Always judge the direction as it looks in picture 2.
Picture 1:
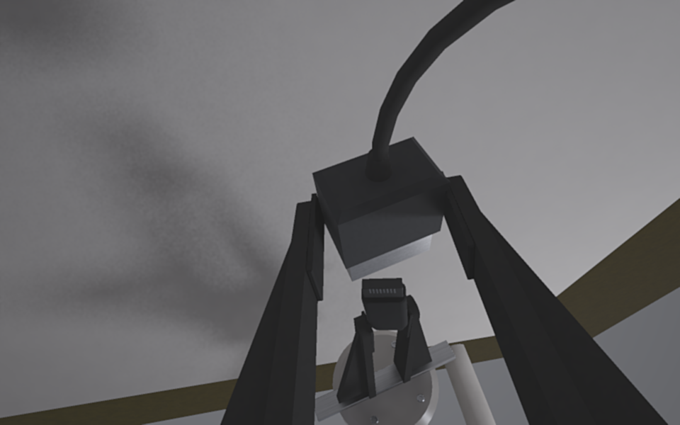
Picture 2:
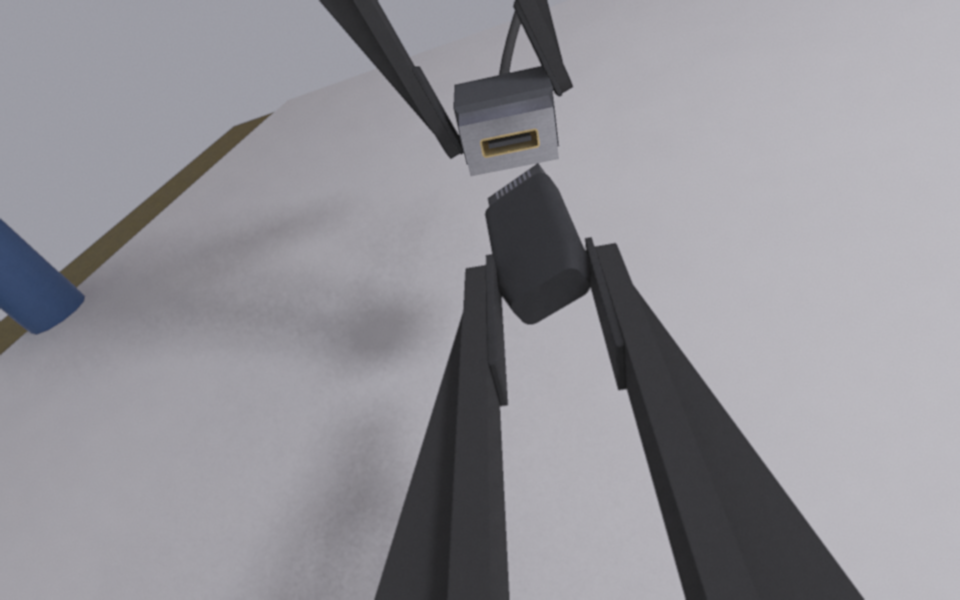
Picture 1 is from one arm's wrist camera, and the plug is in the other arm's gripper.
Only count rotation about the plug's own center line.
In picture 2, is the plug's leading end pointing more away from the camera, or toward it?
away
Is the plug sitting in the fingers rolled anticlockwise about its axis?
yes
